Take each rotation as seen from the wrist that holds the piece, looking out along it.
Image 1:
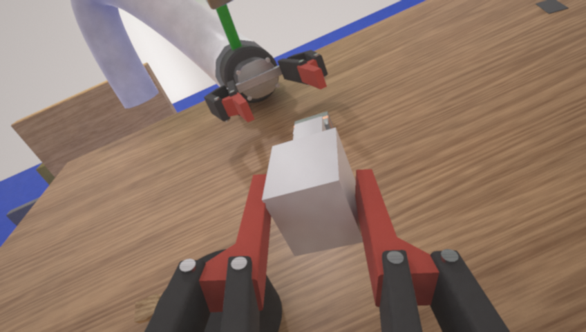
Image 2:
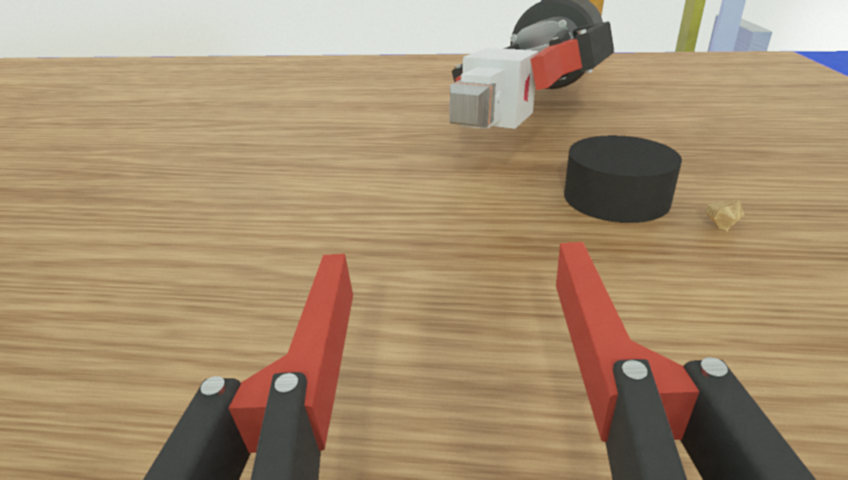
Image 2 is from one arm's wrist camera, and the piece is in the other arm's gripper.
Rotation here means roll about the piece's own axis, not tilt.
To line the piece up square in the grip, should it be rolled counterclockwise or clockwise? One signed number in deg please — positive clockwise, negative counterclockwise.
17
